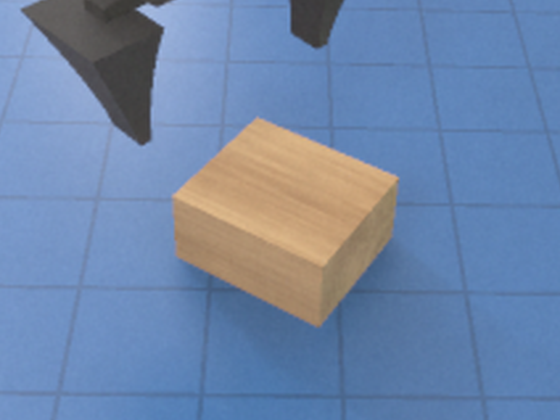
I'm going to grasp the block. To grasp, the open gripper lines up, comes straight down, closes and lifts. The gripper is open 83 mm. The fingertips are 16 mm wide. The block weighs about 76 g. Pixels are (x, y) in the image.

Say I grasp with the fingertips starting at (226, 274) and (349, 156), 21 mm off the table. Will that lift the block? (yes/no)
yes
